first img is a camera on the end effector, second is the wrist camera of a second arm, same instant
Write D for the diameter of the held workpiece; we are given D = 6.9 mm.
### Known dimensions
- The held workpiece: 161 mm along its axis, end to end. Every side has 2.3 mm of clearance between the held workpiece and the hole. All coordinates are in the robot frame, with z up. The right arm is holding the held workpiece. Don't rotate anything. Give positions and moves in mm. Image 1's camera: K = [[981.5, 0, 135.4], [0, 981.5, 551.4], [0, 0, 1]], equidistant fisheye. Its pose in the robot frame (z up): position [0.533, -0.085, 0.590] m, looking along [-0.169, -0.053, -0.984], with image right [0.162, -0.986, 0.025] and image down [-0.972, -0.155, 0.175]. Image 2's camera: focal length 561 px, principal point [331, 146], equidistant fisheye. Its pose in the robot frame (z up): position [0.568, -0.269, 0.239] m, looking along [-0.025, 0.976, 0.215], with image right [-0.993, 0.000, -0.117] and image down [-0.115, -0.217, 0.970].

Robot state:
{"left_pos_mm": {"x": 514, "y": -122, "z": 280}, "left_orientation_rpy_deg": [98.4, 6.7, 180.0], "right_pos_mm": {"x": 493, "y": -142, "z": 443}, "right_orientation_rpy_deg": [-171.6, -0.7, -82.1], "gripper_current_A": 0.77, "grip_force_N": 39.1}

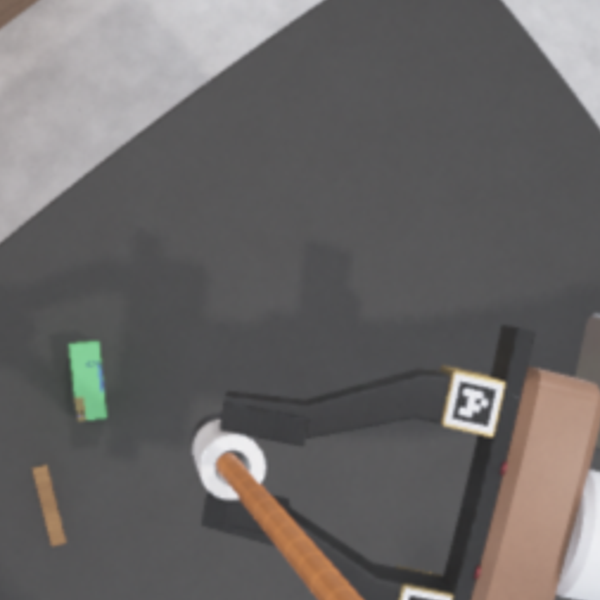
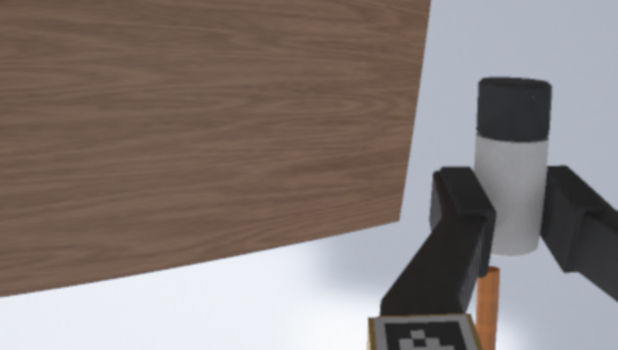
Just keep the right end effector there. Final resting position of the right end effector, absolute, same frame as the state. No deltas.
{"x": 493, "y": -142, "z": 443}

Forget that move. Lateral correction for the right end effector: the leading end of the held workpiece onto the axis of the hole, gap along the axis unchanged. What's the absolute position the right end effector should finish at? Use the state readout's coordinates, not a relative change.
{"x": 490, "y": -145, "z": 443}
